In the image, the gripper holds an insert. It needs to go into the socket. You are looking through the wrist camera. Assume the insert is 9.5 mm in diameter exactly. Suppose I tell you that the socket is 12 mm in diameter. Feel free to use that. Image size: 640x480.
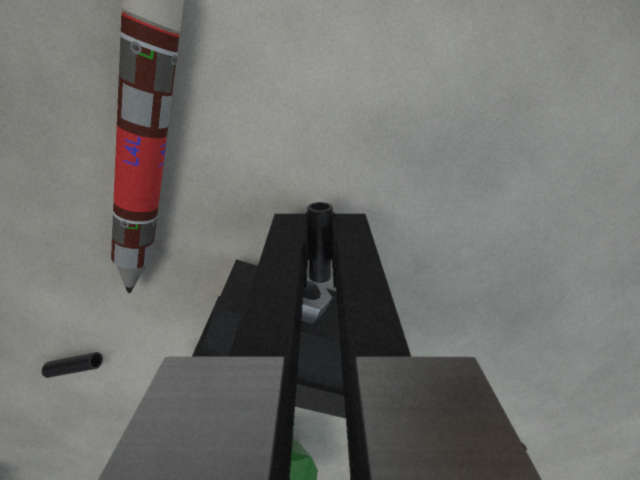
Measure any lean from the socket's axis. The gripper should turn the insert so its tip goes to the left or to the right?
So the tip goes to the left.
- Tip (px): (319, 275)
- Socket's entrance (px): (308, 289)
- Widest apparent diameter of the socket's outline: 27 px
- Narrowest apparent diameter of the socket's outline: 17 px
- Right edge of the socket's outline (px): (320, 295)
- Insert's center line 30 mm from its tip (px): (319, 210)
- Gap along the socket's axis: 9 mm
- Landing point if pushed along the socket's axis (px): (311, 291)
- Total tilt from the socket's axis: 22°
